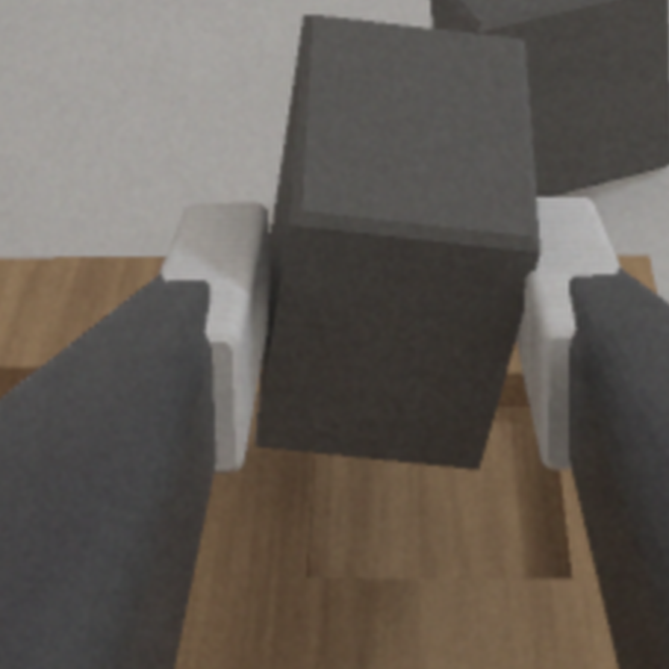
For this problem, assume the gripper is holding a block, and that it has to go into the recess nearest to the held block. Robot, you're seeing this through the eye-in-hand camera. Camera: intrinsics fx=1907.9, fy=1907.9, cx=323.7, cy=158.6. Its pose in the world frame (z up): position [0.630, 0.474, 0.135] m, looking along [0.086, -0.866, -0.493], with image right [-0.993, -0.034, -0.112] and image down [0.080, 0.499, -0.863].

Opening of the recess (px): (436, 468)
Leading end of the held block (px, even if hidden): (368, 351)
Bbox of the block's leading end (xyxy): [263, 246, 467, 468]
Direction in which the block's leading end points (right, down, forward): [-0.13, 0.74, 0.66]
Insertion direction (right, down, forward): [0.03, 0.87, 0.50]
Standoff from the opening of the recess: 13.3 mm
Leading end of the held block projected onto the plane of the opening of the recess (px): (370, 466)
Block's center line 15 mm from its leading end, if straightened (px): (365, 211)
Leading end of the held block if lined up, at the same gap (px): (436, 353)
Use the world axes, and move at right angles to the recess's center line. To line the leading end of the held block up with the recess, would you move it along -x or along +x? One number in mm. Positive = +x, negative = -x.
-6.2
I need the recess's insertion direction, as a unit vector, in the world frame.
[0.09, 0.00, -1.00]
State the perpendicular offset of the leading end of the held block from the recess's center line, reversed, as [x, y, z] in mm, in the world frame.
[-6.2, 0.3, -0.5]
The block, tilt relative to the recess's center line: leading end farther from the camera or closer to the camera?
Farther
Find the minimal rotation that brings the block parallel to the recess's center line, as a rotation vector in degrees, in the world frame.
[12, 9, 1]
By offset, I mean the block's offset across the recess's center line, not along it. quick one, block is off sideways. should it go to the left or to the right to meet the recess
to the right
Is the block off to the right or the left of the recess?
It's off to the left.
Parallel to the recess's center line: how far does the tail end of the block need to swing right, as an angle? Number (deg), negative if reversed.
-9
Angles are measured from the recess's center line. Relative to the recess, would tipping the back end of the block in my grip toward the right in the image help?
No
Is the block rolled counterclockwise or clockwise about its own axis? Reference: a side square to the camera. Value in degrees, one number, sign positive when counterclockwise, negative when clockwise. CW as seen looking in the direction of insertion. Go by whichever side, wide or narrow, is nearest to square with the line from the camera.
+8
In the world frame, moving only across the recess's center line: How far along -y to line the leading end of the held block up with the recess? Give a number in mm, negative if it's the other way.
-0.3
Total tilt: 15°
